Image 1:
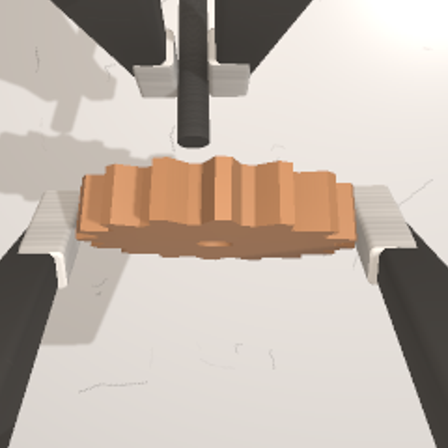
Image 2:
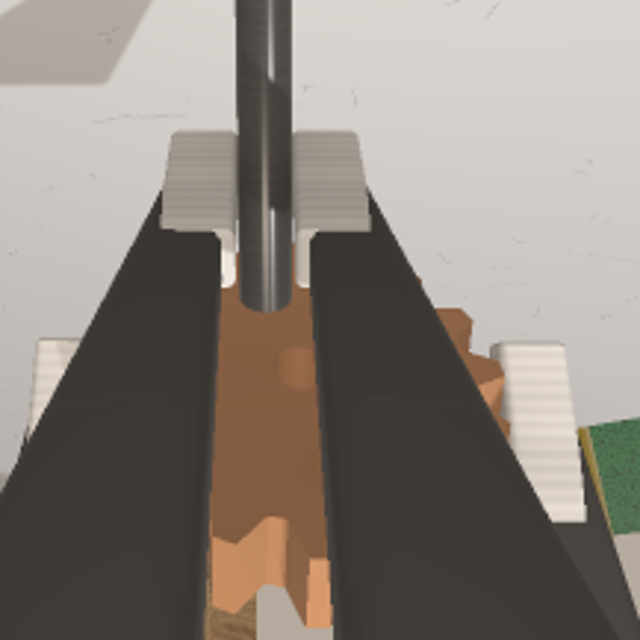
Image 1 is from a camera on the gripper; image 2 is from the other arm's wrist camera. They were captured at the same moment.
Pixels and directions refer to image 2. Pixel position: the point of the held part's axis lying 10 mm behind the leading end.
(297, 427)

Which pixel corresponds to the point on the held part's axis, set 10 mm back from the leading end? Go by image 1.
(215, 243)

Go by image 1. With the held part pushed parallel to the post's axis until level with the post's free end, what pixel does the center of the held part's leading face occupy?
(214, 142)

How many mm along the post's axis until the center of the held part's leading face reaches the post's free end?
10.7 mm

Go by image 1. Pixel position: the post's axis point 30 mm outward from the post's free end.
(193, 293)

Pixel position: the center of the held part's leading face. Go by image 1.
(215, 192)

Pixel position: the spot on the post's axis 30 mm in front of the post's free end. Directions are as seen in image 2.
(267, 495)

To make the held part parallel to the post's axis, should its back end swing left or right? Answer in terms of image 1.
Right

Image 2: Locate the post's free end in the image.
(265, 296)

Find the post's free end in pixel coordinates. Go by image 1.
(193, 142)

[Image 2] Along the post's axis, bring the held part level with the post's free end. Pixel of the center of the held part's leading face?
(300, 294)

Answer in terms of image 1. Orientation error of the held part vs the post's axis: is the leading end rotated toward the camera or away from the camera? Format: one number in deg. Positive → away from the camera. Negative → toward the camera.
-6

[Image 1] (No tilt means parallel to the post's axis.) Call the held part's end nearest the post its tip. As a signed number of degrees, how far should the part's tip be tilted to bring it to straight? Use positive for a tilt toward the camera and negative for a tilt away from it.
-6°

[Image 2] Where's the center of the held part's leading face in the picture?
(300, 367)

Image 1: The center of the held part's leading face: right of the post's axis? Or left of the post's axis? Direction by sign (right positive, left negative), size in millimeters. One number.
4.5

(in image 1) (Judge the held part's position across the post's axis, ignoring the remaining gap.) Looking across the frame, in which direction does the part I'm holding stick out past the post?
To the right.

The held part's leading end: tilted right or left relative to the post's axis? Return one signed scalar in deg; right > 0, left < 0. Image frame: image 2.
2
